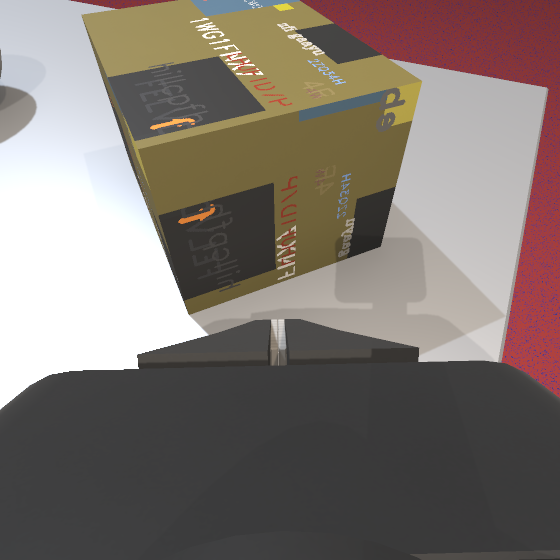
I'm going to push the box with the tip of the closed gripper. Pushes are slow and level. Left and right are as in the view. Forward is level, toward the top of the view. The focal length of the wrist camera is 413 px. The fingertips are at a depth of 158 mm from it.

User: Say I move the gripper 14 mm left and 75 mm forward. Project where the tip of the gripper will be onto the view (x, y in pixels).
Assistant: (251, 212)

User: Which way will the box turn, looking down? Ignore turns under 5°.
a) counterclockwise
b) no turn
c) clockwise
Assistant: b

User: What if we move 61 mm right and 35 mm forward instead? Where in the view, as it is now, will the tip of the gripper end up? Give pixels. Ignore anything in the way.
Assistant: (417, 271)
